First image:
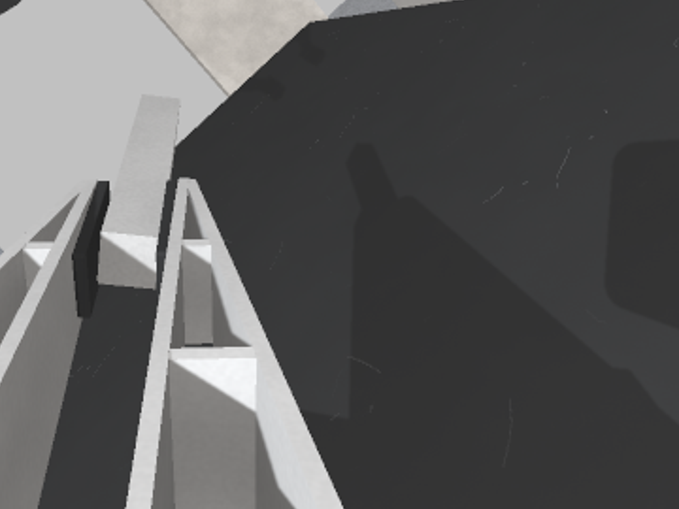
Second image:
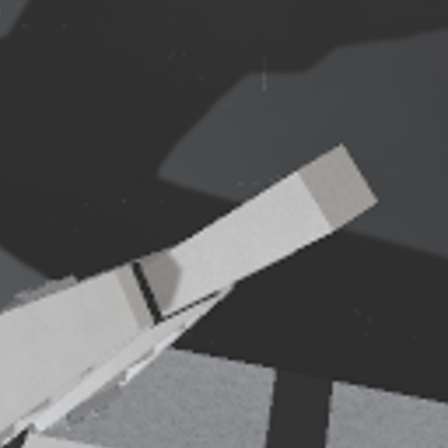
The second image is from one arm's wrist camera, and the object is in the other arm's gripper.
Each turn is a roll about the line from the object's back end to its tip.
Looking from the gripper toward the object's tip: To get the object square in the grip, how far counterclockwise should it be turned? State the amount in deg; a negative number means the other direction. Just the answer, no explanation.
8

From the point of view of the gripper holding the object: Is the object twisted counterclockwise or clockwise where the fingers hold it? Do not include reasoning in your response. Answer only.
clockwise

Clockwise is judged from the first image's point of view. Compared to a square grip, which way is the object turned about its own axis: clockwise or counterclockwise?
clockwise

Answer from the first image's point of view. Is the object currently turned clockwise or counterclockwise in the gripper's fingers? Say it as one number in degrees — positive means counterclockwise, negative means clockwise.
-8
